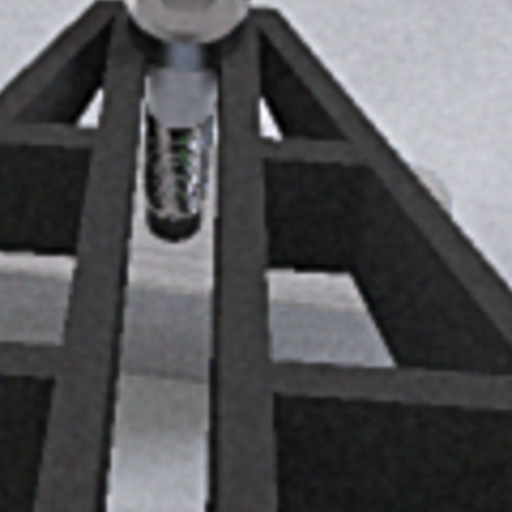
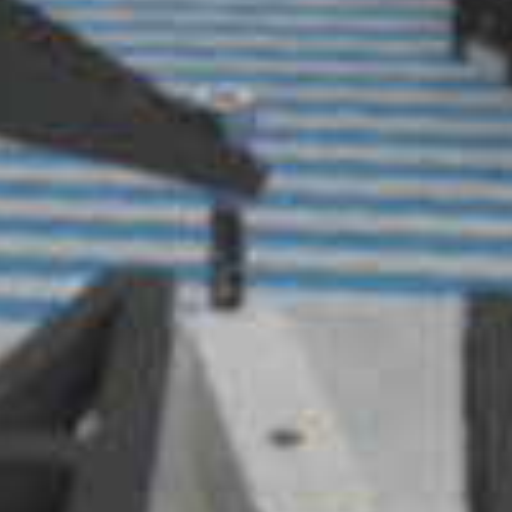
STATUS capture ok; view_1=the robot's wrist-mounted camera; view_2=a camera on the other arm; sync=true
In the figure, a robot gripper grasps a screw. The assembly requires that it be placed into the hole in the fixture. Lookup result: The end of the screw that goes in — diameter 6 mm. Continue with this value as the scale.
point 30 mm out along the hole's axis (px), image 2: [284, 262]
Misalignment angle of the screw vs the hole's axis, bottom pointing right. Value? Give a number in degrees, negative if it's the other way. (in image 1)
0
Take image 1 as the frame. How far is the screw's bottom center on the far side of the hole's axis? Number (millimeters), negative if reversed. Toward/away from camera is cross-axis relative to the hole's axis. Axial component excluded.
-8.9
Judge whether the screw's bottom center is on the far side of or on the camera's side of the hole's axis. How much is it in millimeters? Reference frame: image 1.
8.9 mm to the camera's side
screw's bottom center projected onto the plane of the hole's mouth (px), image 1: [169, 292]
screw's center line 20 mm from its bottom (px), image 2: [226, 183]
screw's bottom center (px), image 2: [228, 306]
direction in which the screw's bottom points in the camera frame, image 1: [0.02, 0.48, 0.88]
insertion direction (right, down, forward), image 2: [0.02, 0.89, 0.45]
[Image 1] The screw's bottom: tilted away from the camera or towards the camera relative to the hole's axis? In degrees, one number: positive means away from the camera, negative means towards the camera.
0
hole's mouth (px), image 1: [173, 215]
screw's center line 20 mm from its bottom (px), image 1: [182, 79]
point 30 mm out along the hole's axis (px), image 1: [182, 71]
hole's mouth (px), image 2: [284, 438]
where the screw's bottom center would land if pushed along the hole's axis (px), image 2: [230, 444]
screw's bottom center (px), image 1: [175, 191]
